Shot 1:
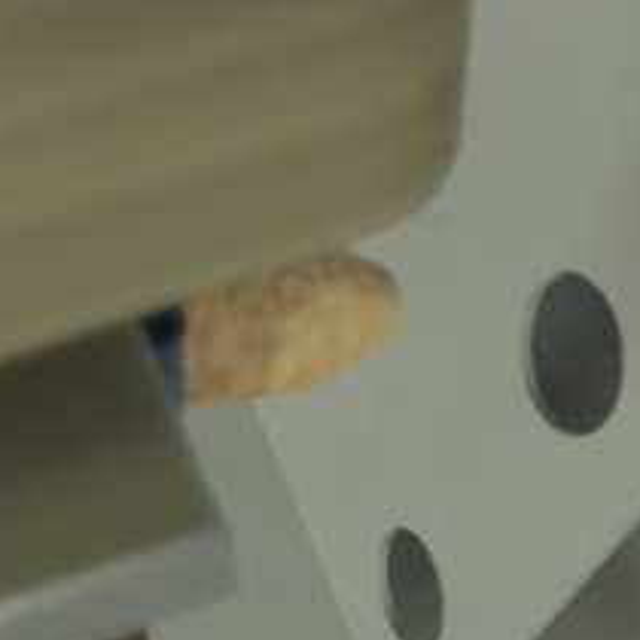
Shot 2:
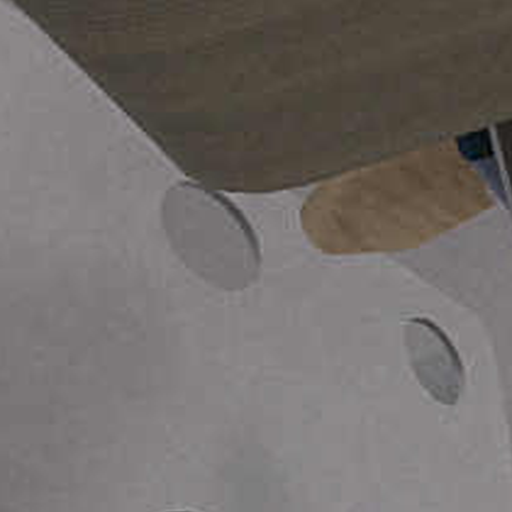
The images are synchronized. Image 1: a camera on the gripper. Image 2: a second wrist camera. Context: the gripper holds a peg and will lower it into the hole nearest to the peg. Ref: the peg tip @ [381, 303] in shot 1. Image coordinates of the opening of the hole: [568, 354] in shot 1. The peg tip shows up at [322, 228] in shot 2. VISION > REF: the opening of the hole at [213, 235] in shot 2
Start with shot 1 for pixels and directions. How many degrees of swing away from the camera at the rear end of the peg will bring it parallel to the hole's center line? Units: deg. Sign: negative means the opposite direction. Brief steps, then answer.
If it were straight, the peg would be seen about 61° from end-on
It's seen about 61° from end-on
Its rear end leans 61 - 61 = 0°
Final answer: 0

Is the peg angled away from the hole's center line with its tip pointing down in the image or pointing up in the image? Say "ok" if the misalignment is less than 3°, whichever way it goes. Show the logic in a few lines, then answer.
Tip at [381, 303]
20 mm back along its center line: [230, 318]
If it were straight, that would be at [230, 319]
The difference has a component of 0.9 px up in the image
At about 8.62 px/mm, that's 0.9 / 8.62 = 0.1 mm
Its rear end leans asin(0.1 / 20) = 0° that way
Final answer: ok

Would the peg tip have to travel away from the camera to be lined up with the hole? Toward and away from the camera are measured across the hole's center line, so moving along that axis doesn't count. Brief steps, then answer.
Shot 1: tip at [381, 303], hole at [568, 354]
Shot 2: tip at [322, 228], hole at [213, 235]
Let g be the gap along the axis, d the offset away from shot 1's camera, and s the offset downward in shot 1
s ≈ -8.9 mm
In shot 1 it looks 21.1 mm out along the axis: 0.8 g + 0.6 d + 0.02 s = 21.1
In shot 2 it looks 7.2 mm across the axis (down is positive): 1.0 d - 0.02 s = 7.2
Solving: g = 21.3 mm, d = 7.0 mm
Final answer: no

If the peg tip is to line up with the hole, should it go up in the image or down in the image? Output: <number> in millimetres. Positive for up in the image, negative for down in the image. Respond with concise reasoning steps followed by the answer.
Tip at [381, 303], hole at [568, 354]
Gap along the axis ≈ 21.3 mm
Pushed straight in, it lands at [527, 287]
Its miss has a component of 71.2 px up in the image
Scale that way ≈ 7.98 px/mm
Offset = 71.2 / 7.98 = 8.9 mm
Final answer: -8.9
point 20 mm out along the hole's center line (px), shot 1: [428, 373]
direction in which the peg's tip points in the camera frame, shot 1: [0.93, -0.13, 0.35]
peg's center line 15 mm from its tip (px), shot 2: [402, 183]
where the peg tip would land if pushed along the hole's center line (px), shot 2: [211, 290]

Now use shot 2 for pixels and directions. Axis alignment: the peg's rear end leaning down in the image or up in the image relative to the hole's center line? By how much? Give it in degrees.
0°

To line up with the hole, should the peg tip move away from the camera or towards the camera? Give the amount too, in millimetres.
8.6 mm away
